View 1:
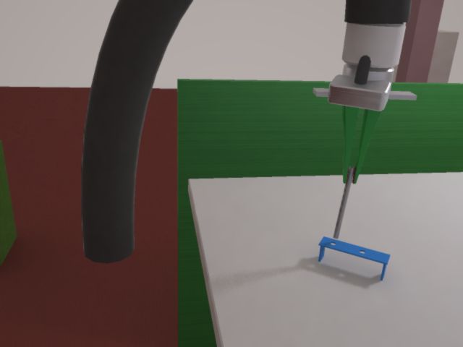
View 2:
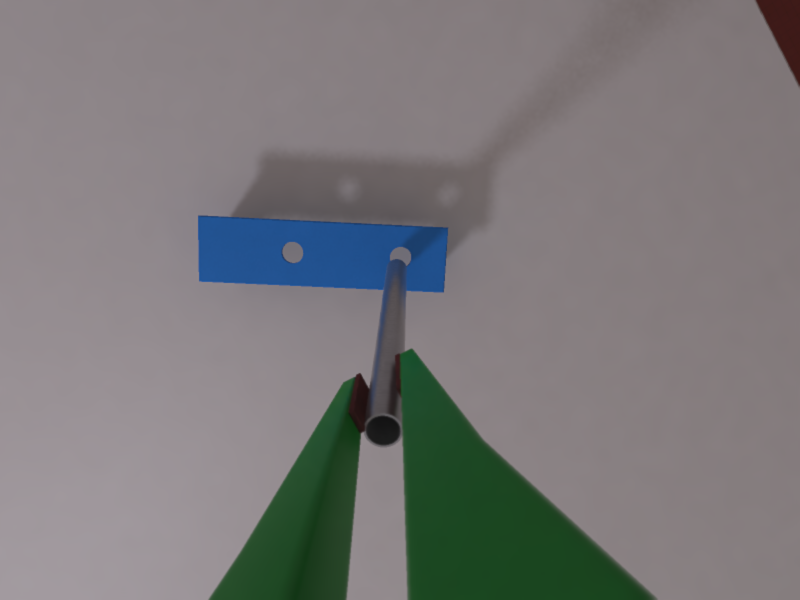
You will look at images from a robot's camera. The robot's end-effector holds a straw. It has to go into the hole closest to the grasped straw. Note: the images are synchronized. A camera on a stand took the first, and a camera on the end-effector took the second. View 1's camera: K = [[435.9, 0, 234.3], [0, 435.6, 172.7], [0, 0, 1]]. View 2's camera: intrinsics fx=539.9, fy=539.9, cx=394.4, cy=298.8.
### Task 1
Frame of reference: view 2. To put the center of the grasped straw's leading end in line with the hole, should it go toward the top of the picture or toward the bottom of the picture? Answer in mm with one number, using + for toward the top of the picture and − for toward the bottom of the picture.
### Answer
3.2
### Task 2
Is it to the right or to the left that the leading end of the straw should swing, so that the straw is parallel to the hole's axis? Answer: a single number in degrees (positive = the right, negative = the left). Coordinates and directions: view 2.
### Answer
-3
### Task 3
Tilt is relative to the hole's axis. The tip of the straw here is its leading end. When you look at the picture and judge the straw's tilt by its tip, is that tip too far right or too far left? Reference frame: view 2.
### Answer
The tip is too far right.
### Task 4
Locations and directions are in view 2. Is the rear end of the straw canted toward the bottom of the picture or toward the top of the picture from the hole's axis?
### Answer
down
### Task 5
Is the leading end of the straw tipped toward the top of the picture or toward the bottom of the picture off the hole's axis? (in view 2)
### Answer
up
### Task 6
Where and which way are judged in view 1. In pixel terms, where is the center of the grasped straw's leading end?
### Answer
x=335, y=237
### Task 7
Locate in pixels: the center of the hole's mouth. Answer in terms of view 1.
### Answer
x=333, y=243
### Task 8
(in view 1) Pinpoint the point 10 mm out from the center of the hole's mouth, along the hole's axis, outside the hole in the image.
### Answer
x=334, y=237
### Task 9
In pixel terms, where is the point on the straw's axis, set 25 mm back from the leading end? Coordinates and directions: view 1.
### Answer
x=339, y=221
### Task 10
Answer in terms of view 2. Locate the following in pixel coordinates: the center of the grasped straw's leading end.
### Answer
x=396, y=268
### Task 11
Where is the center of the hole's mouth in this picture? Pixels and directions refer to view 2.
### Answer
x=400, y=257
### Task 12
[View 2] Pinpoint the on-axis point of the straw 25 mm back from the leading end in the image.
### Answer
x=394, y=291
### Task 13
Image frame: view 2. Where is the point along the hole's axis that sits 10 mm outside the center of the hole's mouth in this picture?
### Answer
x=401, y=260
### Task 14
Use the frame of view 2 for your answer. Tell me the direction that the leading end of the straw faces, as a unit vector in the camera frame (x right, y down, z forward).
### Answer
[0.03, -0.35, 0.94]
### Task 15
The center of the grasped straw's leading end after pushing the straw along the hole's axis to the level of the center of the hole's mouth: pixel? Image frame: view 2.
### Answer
x=396, y=266
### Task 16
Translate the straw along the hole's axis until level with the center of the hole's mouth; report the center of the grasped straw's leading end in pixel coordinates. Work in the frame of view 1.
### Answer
x=334, y=242
